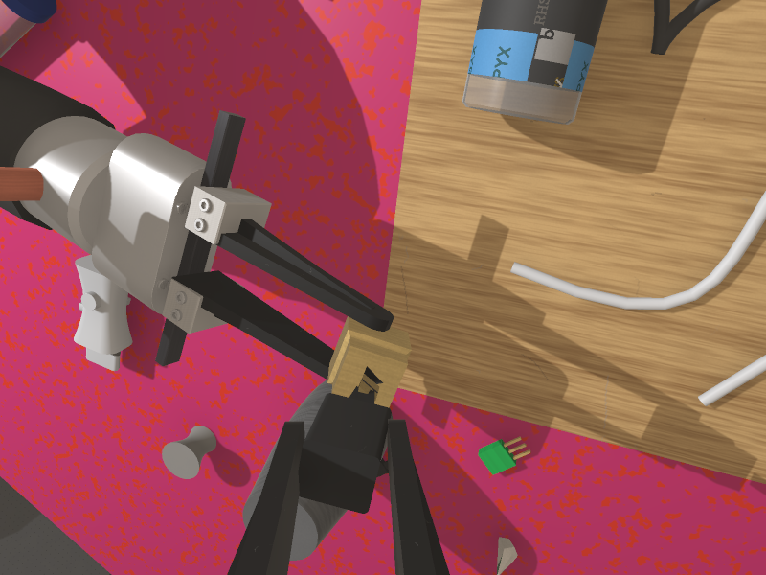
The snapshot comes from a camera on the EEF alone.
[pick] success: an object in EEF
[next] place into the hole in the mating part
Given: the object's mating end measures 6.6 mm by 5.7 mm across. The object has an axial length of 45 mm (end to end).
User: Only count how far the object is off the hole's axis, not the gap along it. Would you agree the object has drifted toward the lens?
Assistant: Yes
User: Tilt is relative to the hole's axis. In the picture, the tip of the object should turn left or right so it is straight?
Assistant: left
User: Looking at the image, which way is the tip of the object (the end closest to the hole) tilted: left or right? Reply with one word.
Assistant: right
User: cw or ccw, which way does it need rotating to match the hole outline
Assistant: cw
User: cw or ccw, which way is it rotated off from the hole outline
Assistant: ccw
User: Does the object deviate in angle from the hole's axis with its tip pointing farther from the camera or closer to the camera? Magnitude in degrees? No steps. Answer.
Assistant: Farther, 1°
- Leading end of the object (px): [367, 383]
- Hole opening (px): [369, 378]
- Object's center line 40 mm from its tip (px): [340, 464]
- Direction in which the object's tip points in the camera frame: [0.14, -0.32, 0.94]
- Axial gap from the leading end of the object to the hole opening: 5.6 mm
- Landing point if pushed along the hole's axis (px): [367, 374]
